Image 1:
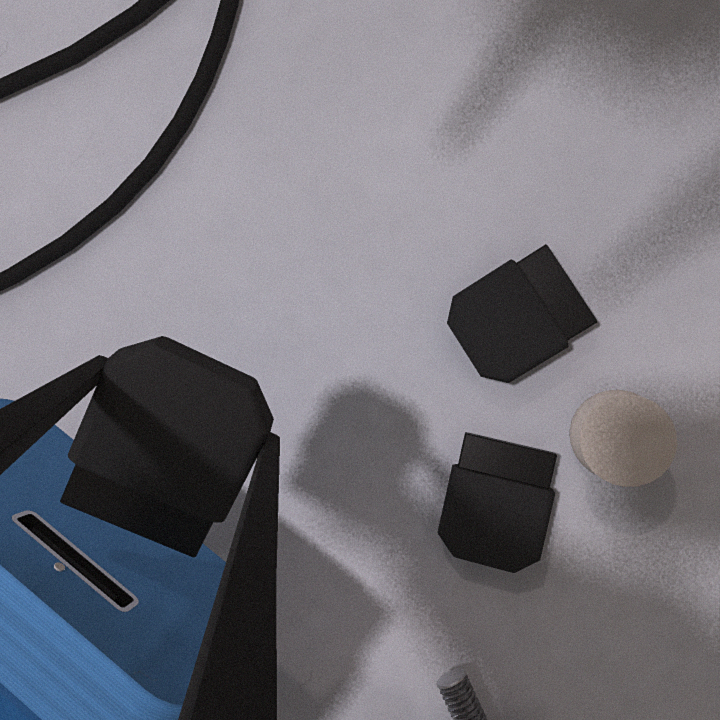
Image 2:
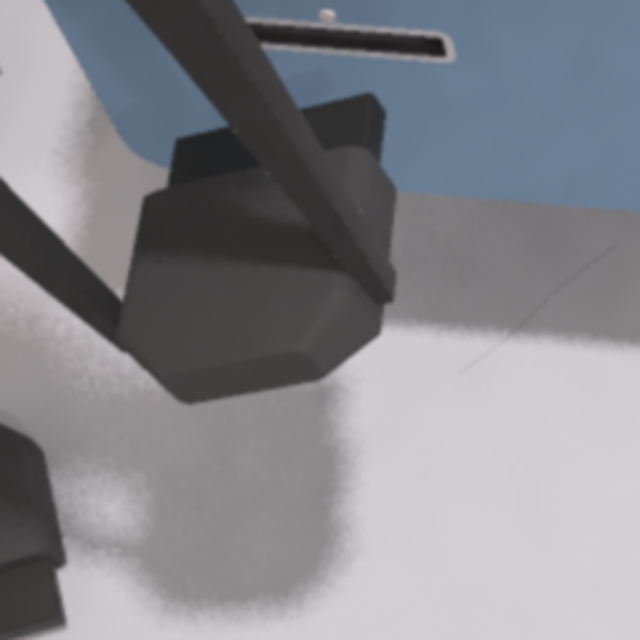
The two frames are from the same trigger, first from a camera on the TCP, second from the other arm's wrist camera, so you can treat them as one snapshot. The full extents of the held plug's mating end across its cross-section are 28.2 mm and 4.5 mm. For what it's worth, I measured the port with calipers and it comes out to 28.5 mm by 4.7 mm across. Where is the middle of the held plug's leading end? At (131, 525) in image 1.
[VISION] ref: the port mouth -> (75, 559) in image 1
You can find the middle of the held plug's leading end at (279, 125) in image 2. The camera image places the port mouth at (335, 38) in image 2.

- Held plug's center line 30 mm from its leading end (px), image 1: (190, 399)
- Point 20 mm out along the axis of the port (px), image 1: (128, 479)
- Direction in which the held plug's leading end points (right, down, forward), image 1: [-0.46, 0.85, 0.26]
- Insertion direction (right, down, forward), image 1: [-0.57, 0.82, 0.10]
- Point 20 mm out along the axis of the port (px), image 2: (309, 177)
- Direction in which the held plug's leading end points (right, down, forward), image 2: [0.03, -0.88, 0.47]
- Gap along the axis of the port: 12.4 mm
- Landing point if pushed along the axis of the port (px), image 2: (296, 41)
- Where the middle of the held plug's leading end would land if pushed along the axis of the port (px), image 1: (98, 574)
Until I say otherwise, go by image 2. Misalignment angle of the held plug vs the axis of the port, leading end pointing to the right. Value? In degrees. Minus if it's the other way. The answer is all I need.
-1.9
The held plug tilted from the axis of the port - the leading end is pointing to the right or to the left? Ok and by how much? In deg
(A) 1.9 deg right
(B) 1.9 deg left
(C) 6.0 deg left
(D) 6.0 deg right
B
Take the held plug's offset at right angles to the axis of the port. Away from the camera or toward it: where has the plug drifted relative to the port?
Away from it
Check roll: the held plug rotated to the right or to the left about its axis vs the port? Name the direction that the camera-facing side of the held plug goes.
Left
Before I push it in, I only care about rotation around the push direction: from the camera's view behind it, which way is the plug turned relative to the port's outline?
Counterclockwise
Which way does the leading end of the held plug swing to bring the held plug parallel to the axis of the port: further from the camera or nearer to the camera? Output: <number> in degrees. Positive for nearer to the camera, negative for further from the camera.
11.0
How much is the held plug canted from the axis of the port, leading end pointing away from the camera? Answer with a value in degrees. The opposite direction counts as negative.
11.0
